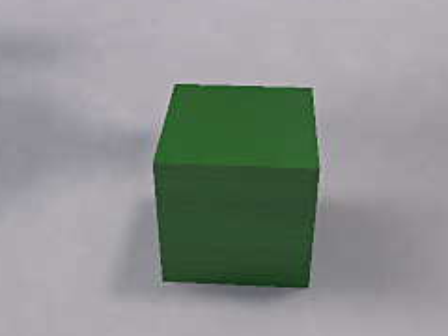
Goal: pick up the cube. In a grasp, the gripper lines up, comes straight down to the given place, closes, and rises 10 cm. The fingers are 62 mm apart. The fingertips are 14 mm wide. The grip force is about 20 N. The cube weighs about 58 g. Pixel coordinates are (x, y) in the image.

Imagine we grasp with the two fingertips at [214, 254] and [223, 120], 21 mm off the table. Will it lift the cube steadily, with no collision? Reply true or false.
true
